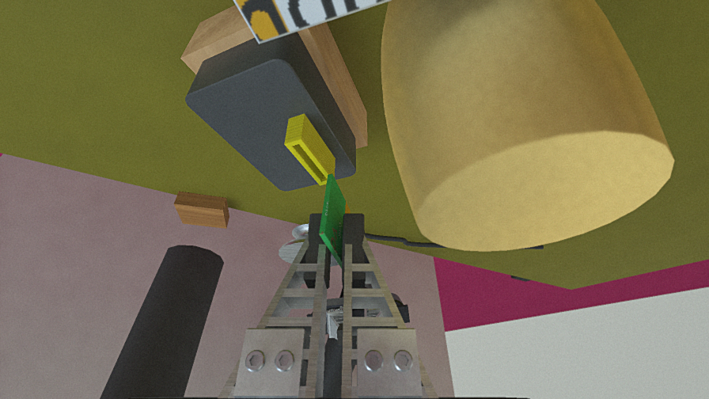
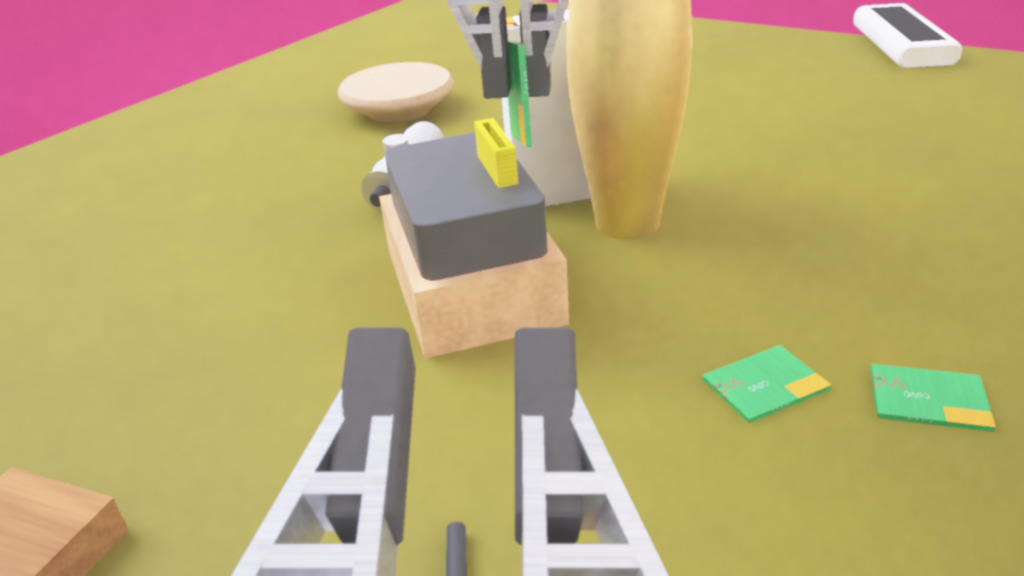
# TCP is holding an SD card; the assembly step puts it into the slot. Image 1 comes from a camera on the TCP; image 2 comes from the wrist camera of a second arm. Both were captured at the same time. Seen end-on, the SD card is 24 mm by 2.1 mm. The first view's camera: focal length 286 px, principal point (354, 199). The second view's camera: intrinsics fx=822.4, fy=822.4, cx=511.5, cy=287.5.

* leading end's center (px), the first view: (339, 193)
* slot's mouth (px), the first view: (311, 164)
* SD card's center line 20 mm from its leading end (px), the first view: (336, 228)
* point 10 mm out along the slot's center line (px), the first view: (309, 184)
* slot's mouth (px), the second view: (494, 134)
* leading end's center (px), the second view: (521, 140)
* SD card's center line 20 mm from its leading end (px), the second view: (516, 79)
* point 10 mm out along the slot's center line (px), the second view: (491, 107)
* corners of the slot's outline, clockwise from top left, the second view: (481, 122), (489, 121), (507, 146), (499, 147)
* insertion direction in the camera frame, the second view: [0.07, 0.83, 0.55]
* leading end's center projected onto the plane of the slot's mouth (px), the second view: (521, 151)
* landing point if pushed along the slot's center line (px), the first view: (340, 186)
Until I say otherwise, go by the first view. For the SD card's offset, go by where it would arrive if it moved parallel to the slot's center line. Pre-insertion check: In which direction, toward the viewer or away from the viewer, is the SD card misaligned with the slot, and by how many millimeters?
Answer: Away from the viewer, 14 mm
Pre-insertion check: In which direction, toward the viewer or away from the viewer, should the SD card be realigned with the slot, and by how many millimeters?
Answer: Toward the viewer, 14 mm
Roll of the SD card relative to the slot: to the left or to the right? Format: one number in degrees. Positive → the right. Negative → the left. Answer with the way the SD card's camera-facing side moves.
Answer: 4
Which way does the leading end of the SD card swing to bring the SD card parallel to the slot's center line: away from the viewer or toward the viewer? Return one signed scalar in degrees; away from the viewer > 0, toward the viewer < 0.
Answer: -12
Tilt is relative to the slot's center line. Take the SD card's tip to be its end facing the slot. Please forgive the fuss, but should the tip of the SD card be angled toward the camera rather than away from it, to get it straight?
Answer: Yes
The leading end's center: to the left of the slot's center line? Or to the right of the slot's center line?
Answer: right
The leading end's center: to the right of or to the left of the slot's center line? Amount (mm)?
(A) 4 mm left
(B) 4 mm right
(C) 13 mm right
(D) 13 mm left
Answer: C
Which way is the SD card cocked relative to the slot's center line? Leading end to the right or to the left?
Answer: right
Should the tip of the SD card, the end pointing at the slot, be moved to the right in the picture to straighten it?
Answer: No
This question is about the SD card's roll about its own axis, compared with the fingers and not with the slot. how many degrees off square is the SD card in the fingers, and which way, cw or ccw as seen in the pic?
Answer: 18° ccw
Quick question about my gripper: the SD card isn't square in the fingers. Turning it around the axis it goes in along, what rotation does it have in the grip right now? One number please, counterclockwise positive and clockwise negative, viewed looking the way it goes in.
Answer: 18°
